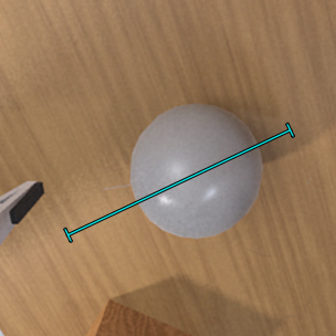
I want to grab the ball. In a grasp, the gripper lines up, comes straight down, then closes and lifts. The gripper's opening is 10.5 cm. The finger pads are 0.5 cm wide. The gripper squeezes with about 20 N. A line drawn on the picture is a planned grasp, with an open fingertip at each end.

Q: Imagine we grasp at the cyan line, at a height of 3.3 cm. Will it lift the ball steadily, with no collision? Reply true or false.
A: true
